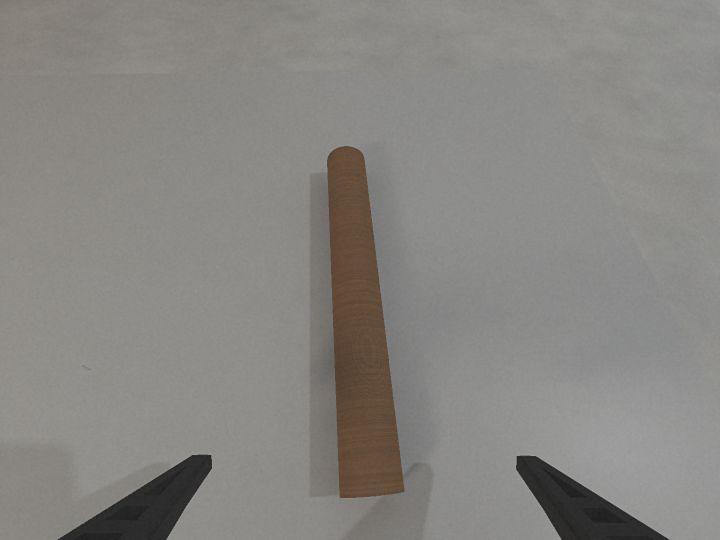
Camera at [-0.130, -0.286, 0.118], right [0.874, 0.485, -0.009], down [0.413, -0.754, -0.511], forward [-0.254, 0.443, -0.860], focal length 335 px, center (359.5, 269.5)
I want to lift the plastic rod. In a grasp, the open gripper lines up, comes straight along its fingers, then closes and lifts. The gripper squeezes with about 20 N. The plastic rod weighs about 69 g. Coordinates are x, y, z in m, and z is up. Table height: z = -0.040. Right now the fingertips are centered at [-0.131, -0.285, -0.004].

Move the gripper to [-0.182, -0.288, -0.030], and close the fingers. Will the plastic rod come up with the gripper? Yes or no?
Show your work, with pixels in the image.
Open fingertips: [138, 402] and [366, 402]
Their height above the table: 0.010 m
Way in: a finger hits the plastic rod at [368, 430].
Answer: No
